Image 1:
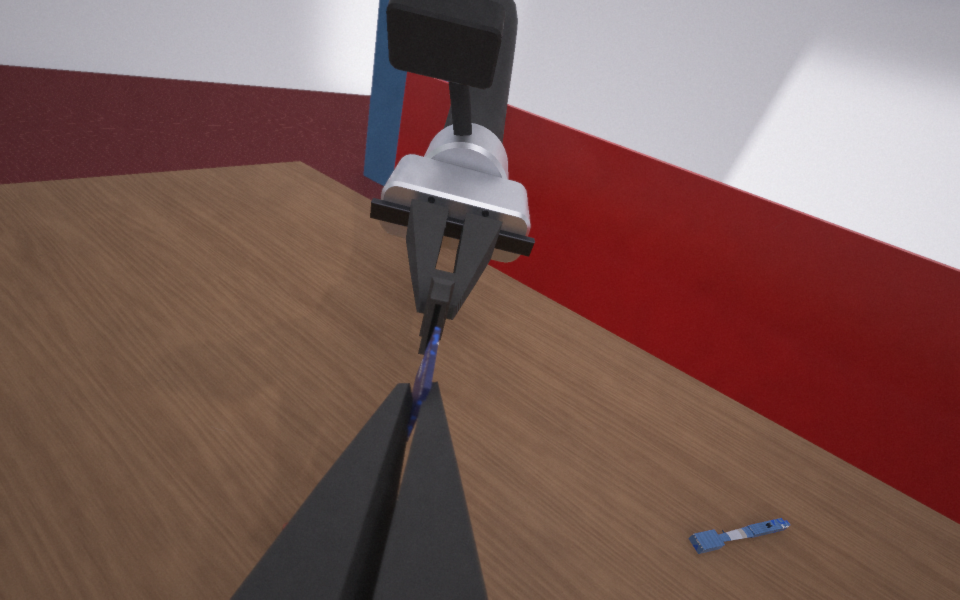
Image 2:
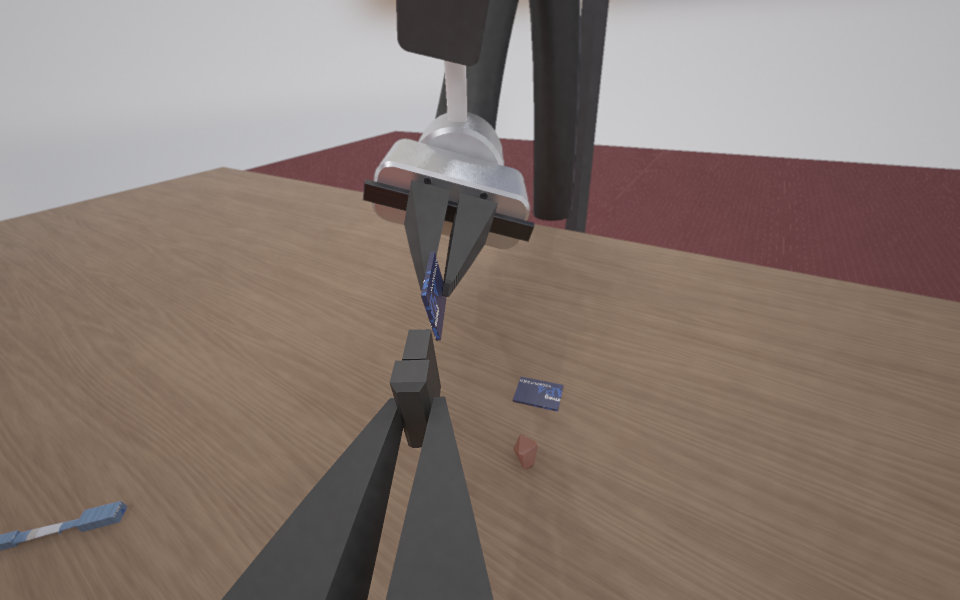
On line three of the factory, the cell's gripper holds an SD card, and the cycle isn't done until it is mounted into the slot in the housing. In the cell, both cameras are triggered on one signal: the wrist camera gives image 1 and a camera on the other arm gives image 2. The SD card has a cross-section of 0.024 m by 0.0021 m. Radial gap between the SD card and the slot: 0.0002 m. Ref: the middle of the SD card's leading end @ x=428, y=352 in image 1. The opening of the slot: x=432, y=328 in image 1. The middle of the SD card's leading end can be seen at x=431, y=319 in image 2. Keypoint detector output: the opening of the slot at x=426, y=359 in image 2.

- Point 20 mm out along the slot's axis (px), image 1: x=426, y=357
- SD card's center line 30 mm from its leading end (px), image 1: x=416, y=411
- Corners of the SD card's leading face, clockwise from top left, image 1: x=435, y=326, x=441, y=328, x=421, y=376, x=416, y=374
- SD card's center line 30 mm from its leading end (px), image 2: x=438, y=276
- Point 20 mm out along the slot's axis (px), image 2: x=432, y=322
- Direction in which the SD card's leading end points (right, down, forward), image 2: [-0.01, 0.62, -0.79]
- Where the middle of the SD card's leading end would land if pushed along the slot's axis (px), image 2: x=425, y=354
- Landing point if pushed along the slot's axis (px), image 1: x=433, y=324

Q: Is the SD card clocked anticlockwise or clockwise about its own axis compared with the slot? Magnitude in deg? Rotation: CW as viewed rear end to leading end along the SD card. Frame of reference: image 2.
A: Clockwise, 7°

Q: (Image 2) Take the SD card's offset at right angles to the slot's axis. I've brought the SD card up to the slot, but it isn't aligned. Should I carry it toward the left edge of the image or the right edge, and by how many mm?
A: The right edge, 0.6 mm

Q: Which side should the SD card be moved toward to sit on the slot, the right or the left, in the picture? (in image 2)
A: right

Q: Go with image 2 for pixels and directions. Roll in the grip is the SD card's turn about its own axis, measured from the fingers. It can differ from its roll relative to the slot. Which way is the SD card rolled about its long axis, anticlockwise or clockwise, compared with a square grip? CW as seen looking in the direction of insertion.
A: Clockwise

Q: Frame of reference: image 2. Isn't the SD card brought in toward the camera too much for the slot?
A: Yes

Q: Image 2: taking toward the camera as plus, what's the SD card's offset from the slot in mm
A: +2.0 mm

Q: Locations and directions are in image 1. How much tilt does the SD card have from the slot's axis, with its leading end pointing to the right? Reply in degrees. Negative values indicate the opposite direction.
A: 0
